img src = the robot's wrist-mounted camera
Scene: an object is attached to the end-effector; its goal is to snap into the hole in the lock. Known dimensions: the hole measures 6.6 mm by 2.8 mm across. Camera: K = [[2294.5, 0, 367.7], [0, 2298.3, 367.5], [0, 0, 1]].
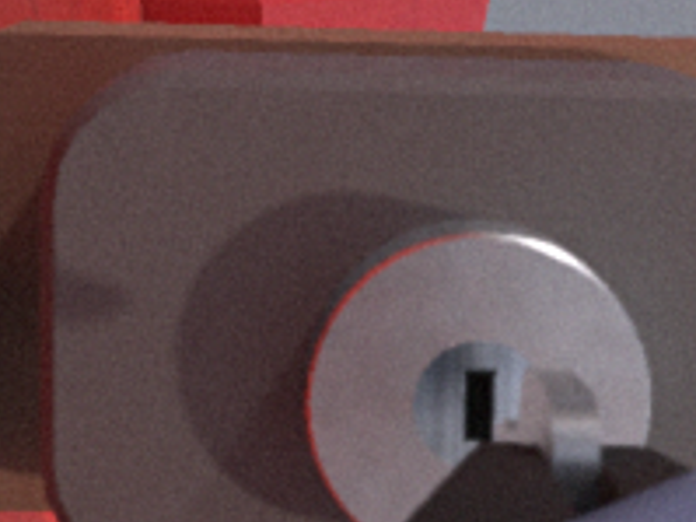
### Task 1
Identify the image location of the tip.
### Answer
[507, 434]

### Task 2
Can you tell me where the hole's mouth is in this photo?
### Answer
[479, 405]

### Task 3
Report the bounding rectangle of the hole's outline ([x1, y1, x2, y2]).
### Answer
[462, 369, 495, 441]

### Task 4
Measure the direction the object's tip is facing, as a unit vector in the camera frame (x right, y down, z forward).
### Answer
[-0.06, -0.16, 0.98]

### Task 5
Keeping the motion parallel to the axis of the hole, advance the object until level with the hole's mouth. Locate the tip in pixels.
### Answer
[490, 393]

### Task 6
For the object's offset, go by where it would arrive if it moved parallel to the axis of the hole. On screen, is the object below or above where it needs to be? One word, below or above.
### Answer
above

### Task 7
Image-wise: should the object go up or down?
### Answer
Down

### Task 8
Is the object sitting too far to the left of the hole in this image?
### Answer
No

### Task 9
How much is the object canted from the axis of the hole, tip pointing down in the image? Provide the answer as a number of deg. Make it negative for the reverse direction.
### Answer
1

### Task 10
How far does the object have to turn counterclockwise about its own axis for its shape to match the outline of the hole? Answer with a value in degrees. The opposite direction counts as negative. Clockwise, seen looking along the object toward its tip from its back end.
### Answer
1
